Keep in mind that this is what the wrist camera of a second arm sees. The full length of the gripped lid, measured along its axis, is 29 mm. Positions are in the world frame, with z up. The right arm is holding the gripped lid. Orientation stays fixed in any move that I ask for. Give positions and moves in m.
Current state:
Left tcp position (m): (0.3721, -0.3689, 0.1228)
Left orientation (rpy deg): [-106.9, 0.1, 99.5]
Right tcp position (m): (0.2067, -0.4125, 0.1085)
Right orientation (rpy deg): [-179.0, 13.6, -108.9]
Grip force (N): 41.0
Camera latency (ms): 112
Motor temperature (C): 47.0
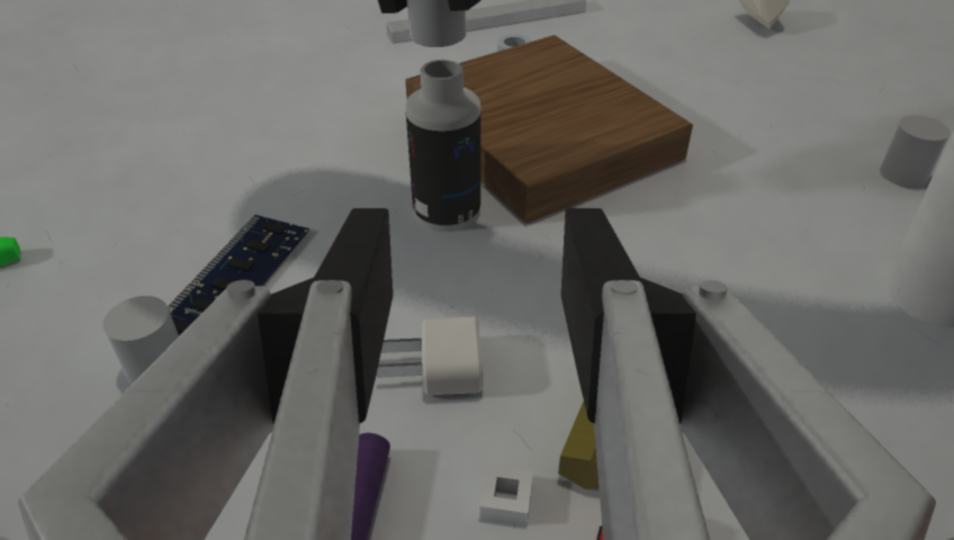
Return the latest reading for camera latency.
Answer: 112 ms
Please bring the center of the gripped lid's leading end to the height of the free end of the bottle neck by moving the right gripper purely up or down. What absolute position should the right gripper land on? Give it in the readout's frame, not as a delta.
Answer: (0.2067, -0.4125, 0.0920)
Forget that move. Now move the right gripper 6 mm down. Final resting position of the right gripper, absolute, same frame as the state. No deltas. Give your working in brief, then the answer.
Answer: Now at (0.2067, -0.4125, 0.1085)
Move by (0.0000, 0.0000, -0.0060)
x: 0.2067 + 0.0000 = 0.2067
y: -0.4125 + 0.0000 = -0.4125
z: 0.1085 - 0.0060 = 0.1025
Final answer: (0.2067, -0.4125, 0.1025)
